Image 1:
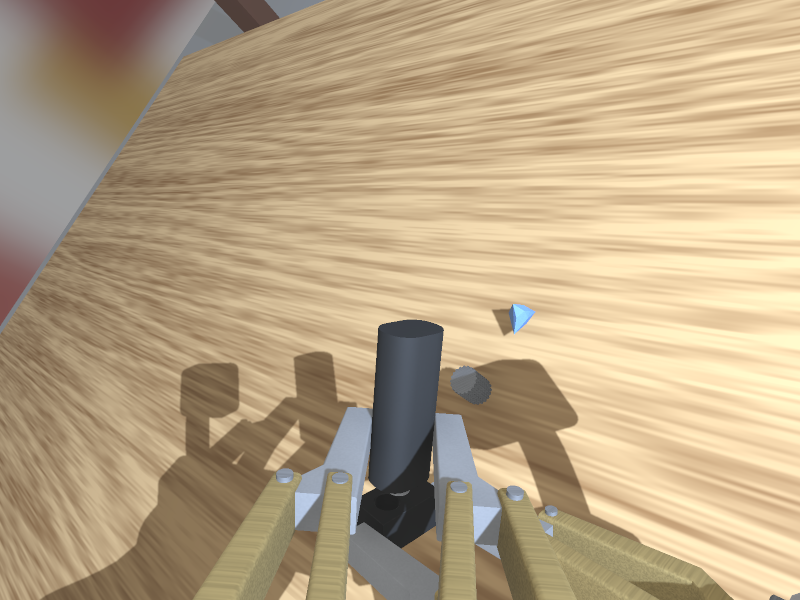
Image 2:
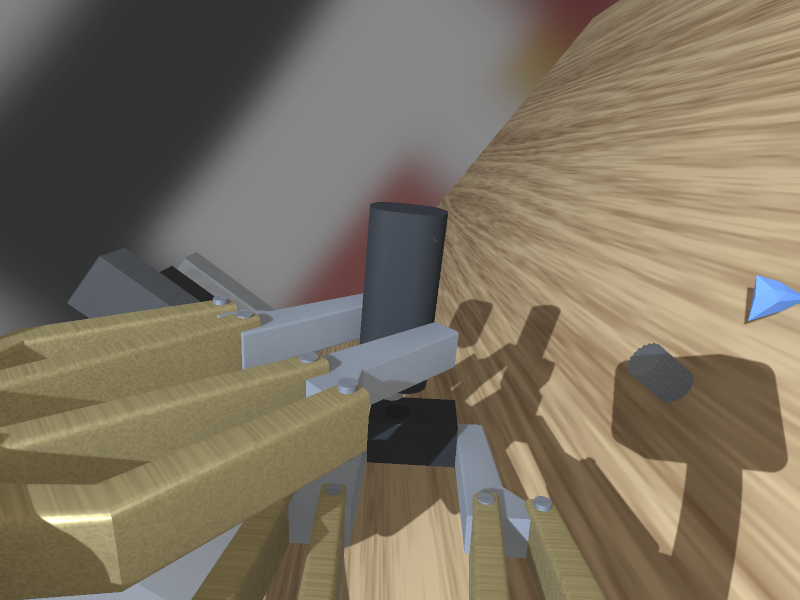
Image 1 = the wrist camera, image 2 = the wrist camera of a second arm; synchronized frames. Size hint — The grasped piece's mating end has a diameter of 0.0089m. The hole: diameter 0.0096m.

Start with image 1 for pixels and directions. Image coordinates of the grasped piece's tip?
[397, 489]

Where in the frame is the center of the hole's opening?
[387, 501]

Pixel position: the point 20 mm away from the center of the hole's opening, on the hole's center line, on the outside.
[388, 456]

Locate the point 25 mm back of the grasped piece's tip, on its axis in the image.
[403, 426]

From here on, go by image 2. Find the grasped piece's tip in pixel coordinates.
[390, 393]

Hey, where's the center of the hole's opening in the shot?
[397, 410]

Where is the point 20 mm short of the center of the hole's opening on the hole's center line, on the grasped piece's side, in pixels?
[398, 359]

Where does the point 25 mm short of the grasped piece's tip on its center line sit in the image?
[397, 324]

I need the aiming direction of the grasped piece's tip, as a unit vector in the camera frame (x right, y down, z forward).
[-0.10, 0.94, 0.34]

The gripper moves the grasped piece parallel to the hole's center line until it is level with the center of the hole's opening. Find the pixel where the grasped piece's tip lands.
[389, 422]

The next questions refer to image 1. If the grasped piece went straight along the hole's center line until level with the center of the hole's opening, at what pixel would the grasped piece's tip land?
[397, 514]

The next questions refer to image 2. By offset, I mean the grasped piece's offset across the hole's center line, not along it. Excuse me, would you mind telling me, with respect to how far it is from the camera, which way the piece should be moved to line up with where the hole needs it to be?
Farther from the camera

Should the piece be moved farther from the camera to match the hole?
Yes

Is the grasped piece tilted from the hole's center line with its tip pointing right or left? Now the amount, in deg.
4 deg left

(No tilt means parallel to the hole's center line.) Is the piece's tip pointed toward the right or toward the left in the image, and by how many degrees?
Toward the left, 4°

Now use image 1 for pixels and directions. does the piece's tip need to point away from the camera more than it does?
yes

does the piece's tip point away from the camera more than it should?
no
